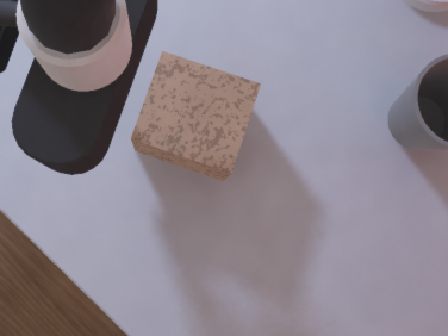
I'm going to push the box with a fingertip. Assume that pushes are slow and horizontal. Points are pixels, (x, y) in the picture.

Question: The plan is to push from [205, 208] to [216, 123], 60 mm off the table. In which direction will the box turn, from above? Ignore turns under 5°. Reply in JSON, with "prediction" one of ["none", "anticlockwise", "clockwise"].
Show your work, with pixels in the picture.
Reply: In the picture, it goes mostly up.
The center of mass is at [194, 119]. Projected to the push's height, it's at [195, 115].
The push's line passes right of the center of mass.
Pushing up, right of the center of mass, turns it counterclockwise.
Answer: {"prediction": "anticlockwise"}
